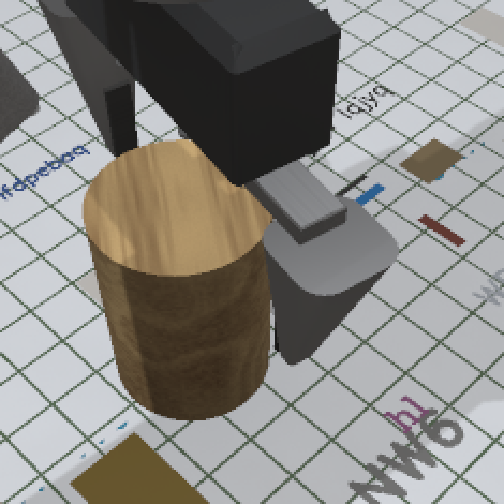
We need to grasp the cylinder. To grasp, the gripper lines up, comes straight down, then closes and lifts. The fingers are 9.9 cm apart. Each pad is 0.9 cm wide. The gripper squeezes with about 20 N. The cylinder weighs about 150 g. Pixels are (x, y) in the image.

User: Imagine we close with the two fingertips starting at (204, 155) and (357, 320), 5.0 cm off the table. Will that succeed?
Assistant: No
